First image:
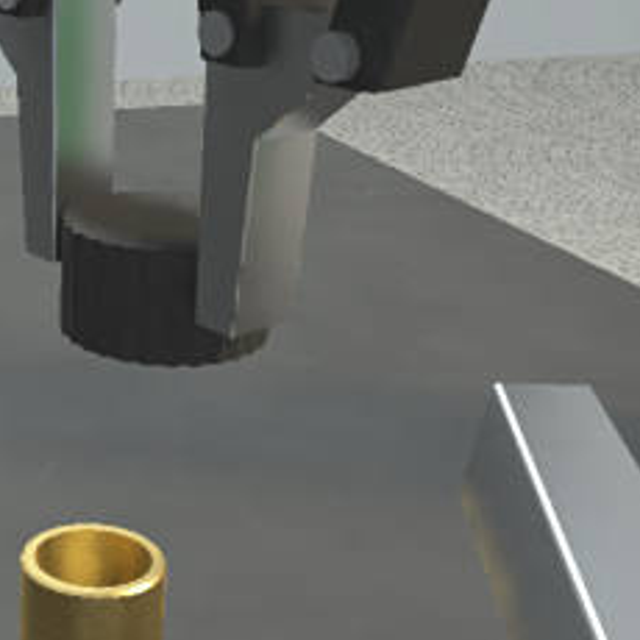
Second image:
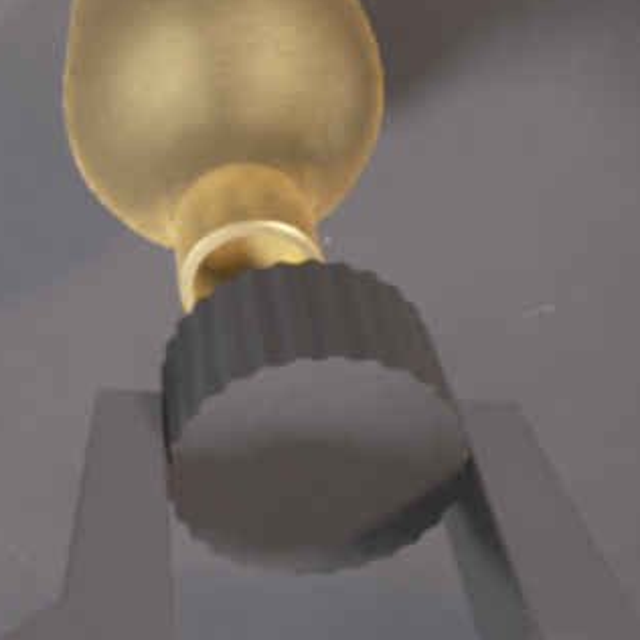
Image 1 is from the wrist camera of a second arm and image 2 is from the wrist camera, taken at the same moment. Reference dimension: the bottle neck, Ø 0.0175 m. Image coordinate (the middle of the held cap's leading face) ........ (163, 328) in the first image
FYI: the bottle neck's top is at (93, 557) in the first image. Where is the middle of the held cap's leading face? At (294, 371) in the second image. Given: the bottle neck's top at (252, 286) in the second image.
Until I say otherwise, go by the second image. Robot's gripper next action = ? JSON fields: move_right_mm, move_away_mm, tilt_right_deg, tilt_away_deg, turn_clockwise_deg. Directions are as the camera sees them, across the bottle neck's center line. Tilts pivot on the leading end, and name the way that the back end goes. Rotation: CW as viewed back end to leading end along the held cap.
{"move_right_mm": -2.7, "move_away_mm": 9.1, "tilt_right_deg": 0, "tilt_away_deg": 0, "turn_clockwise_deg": 0}
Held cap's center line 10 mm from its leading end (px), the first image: (167, 248)
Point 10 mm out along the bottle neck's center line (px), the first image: (95, 482)
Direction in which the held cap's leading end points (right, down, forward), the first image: [0.00, 0.95, 0.32]
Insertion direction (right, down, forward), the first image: [0.00, 0.95, 0.32]
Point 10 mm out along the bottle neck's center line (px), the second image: (261, 337)
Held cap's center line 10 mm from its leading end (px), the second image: (310, 446)
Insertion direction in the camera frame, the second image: [0.01, -0.59, 0.81]
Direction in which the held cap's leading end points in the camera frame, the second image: [0.01, -0.59, 0.81]
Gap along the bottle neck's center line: 27.7 mm
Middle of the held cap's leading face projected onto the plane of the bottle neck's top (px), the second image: (263, 217)
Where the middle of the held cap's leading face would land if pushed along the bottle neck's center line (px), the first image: (153, 536)

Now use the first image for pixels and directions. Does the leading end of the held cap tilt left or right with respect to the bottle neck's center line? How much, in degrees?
0.0°
